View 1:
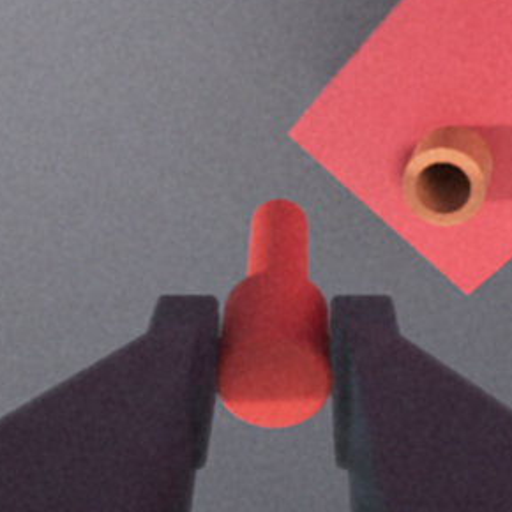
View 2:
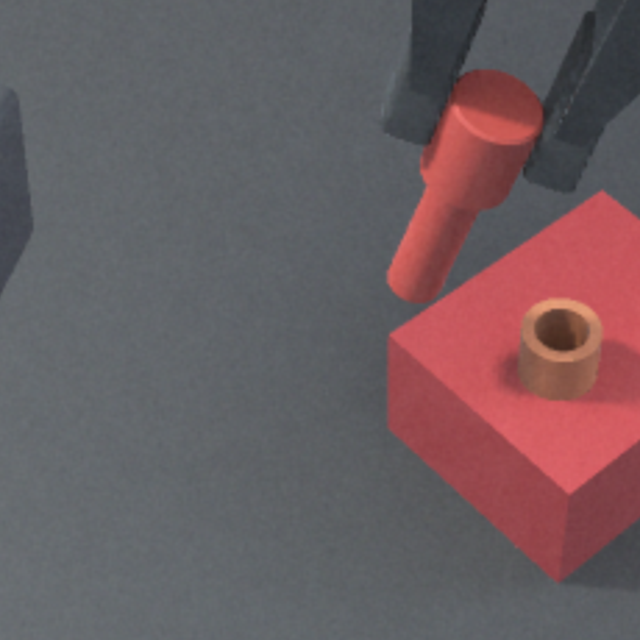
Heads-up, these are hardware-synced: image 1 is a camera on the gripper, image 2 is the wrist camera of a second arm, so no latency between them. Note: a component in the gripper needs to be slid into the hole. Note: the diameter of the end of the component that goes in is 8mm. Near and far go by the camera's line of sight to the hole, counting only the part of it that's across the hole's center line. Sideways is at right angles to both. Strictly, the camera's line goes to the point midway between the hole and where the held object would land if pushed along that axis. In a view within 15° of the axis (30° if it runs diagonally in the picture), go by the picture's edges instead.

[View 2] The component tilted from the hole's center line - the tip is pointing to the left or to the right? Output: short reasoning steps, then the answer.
Tip at (414, 280)
30 mm back along its center line: (476, 150)
If it were straight, that would be at (418, 134)
The difference has a component of 59.1 px to the right
At about 7.44 px/mm, that's 59.1 / 7.44 = 7.9 mm
Its back end leans asin(7.9 / 30) = 15° that way, so its tip points to the left
=> Left
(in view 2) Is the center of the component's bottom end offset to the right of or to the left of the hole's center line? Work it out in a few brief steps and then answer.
Tip at (414, 280), hole at (561, 329)
Gap along the axis ≈ 10.8 mm
Pushed straight in, it lands at (412, 328)
Its miss has a component of 148.9 px to the left
Scale that way ≈ 6.69 px/mm
Offset = 148.9 / 6.69 = 22.3 mm
=> Left
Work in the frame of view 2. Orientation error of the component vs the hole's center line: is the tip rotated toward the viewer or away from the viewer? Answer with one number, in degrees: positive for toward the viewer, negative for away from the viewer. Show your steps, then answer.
If it were straight, the component would be seen about 41° from end-on
It's seen about 40° from end-on
Its back end leans 41 - 40 = 1° toward the viewer, so its tip points away from the viewer
=> -1
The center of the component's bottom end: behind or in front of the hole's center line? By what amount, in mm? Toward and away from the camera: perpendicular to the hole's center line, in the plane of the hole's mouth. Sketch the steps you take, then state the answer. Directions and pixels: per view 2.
View 2: tip at (414, 280), hole at (561, 329)
View 1: tip at (279, 224), hole at (443, 188)
Let g be the gap along the axis, d the offset away from view 2's camera, and s the offset to the right in view 2
s ≈ -22.2 mm
In view 2 it looks 4.6 mm out along the axis: 0.64 g + 0.77 d + 0.04 s = 4.6
In view 1 it looks 12.7 mm out along the axis: 0.42 g - 0.86 d - 0.3 s = 12.7
Solving: g = 10.7 mm, d = -1.8 mm
=> In front, 1.8 mm
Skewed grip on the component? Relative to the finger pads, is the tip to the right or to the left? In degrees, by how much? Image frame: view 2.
0°
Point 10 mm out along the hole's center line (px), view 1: (432, 216)
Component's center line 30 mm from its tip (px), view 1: (275, 337)
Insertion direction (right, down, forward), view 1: [0.27, -0.52, 0.81]
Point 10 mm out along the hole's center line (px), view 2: (566, 286)
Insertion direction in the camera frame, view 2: [-0.06, 0.69, 0.72]
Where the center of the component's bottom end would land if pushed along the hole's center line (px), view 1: (299, 194)
